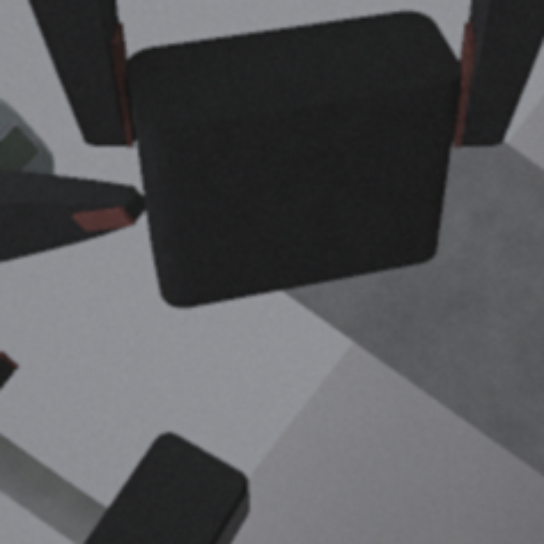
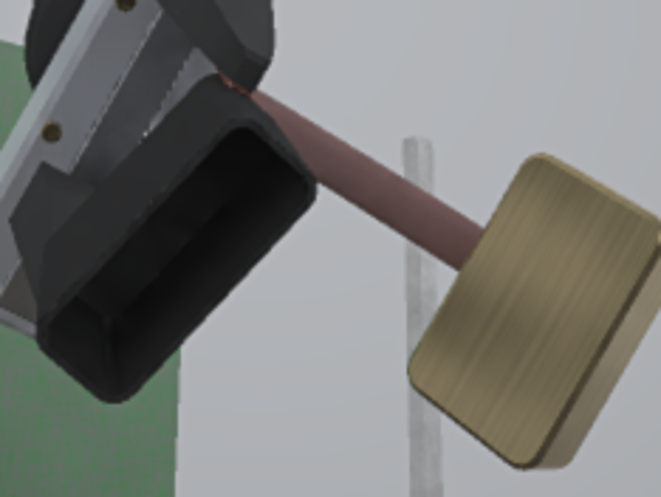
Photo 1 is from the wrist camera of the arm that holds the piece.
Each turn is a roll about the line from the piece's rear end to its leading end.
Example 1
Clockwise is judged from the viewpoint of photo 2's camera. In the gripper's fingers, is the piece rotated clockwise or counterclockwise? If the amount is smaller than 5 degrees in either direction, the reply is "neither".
Clockwise

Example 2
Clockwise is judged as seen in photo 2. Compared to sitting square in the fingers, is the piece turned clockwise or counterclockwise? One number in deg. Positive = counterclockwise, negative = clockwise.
-14

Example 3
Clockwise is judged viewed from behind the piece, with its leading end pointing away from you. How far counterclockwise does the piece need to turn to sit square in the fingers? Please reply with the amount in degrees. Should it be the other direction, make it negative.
-14

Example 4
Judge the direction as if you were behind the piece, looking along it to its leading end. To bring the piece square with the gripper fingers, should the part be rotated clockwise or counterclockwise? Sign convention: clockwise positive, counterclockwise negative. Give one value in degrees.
14
